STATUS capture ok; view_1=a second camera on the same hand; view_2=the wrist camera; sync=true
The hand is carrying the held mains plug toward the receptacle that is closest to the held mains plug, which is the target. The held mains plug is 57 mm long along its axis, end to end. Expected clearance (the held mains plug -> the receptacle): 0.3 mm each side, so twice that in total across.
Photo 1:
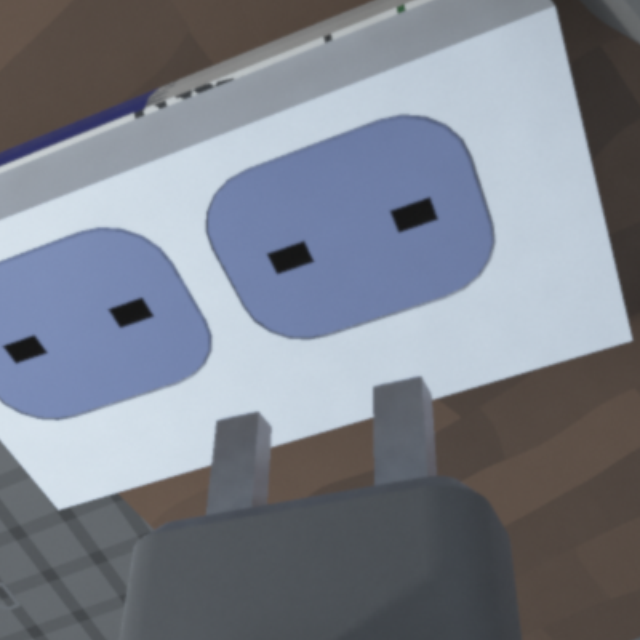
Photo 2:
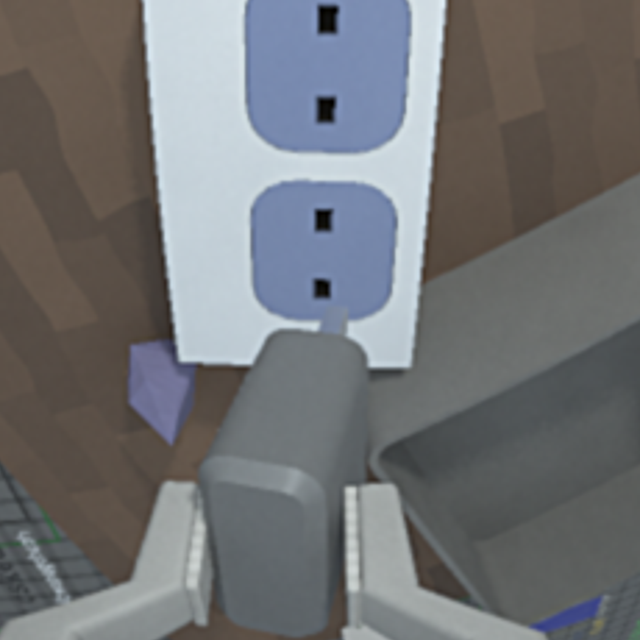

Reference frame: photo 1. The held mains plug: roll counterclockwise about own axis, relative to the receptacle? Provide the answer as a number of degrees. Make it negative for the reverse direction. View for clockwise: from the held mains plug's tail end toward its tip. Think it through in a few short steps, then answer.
Across its tip, its midline runs from (223, 425) to (426, 381)
Matched to the receptacle, that would run from (221, 423) to (427, 383)
So it's rolled about 2° counterclockwise
So: +2

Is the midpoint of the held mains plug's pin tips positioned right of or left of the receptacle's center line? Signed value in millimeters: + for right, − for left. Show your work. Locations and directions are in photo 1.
Tip at (320, 404), receptacle at (351, 236)
Gap along the axis ≈ 43.1 mm
Pushed straight in, it lands at (313, 230)
Its miss has a component of 37.2 px left
Scale that way ≈ 5.99 px/mm
Offset = 37.2 / 5.99 = 6.2 mm
So: -6.2

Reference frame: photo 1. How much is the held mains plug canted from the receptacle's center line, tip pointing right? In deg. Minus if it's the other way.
+4

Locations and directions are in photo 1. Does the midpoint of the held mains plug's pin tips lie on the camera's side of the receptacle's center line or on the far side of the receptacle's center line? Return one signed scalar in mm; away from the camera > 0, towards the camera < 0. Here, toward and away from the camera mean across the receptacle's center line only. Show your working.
Photo 1: tip at (320, 404), receptacle at (351, 236)
Photo 2: tip at (337, 361), receptacle at (322, 255)
Let g be the gap along the axis, d the offset away from photo 1's camera, and s the offset to the right in photo 1
s ≈ -6.2 mm
In photo 1 it looks 20.9 mm out along the axis: 0.52 g + 0.85 d + 0.03 s = 20.9
In photo 2 it looks 22.1 mm out along the axis: 0.61 g - 0.23 d + 0.76 s = 22.1
Solving: g = 43.3 mm, d = -1.7 mm
So: -1.7

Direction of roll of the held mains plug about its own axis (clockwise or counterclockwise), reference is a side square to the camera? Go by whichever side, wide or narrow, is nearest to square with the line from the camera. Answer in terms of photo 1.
Counterclockwise

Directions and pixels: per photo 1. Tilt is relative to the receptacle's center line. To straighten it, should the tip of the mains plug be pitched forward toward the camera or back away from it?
The tip should be pitched back away from the camera.

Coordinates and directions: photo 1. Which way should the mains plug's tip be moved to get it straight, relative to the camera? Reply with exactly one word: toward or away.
away

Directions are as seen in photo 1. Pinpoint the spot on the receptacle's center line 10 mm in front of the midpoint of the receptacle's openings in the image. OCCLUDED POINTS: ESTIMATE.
(354, 269)

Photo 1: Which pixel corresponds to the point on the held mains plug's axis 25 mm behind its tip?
(316, 591)

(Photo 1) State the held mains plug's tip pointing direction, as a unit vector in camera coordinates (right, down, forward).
[0.04, -0.78, 0.62]

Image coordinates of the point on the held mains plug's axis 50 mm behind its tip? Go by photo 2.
(273, 536)

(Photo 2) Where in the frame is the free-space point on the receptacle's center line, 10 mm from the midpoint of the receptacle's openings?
(322, 280)

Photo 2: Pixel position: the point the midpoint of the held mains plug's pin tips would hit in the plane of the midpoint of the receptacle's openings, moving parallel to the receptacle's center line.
(337, 239)
